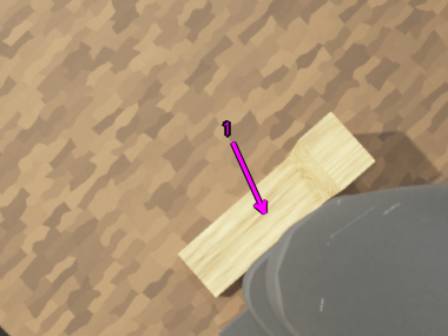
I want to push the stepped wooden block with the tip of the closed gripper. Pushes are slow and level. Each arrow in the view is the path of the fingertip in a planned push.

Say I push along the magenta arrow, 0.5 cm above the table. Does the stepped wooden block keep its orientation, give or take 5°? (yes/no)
no
